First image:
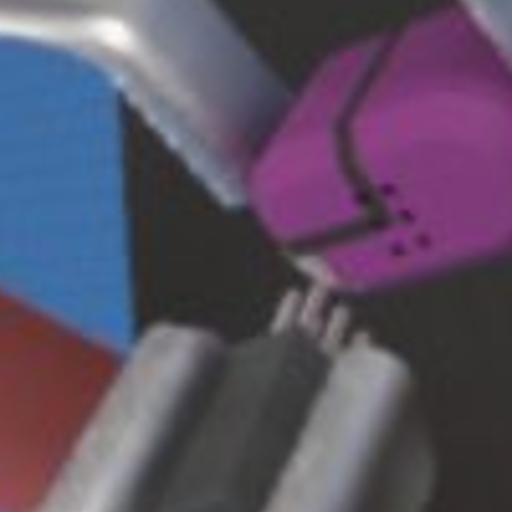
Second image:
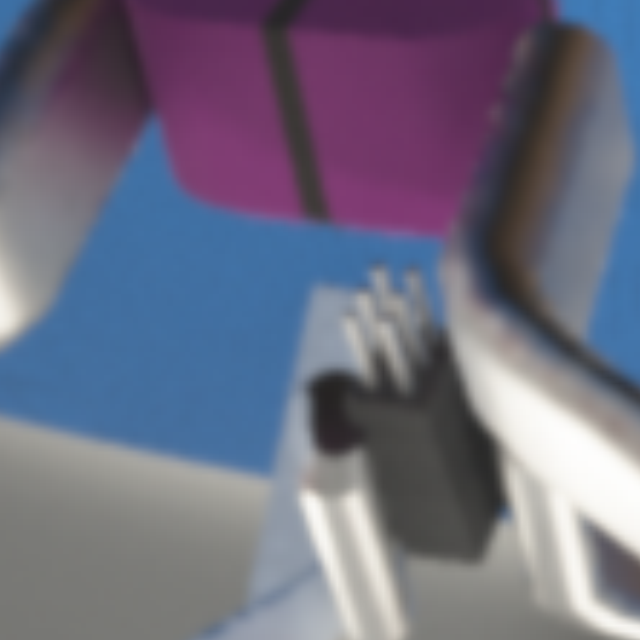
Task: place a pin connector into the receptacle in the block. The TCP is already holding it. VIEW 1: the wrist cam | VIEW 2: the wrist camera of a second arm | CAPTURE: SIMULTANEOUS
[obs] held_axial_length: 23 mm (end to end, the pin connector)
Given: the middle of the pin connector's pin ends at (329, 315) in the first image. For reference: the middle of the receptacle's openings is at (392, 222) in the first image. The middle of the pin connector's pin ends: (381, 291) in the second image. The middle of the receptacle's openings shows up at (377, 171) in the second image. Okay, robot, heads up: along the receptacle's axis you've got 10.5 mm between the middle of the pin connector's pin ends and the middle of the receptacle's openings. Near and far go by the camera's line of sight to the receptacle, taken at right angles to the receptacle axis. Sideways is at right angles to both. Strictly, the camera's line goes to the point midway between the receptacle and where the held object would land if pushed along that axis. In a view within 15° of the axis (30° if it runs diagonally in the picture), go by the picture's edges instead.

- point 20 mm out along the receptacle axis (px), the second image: (428, 394)
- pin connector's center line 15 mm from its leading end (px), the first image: (269, 462)

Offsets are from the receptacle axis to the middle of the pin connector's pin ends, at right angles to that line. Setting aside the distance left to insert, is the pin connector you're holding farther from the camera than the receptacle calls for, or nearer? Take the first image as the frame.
Farther

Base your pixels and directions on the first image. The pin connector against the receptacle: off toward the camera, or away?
away

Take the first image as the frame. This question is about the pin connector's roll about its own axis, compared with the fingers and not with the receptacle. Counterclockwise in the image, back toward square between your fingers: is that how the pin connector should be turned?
No

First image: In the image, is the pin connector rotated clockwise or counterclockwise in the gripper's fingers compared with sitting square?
counterclockwise

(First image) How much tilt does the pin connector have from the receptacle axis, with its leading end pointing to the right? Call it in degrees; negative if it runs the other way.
-3

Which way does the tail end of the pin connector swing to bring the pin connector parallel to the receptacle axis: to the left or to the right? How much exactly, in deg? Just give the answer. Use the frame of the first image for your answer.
left, 3°

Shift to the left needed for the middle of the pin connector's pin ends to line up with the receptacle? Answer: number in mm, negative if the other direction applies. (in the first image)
-1.0

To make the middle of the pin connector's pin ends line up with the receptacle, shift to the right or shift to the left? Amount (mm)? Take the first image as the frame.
right, 1.0 mm
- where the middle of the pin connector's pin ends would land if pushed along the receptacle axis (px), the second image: (353, 169)

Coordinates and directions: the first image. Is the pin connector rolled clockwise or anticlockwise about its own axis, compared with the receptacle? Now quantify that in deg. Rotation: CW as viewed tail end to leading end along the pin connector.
anticlockwise, 3°
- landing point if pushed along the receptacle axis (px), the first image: (375, 226)

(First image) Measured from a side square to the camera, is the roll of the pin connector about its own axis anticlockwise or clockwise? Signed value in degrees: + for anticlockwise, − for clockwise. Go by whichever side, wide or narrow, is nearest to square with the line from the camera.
-36

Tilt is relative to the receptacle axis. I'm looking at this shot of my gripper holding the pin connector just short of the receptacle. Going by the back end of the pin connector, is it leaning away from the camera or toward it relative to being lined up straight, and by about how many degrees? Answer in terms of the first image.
Toward the camera, 4°
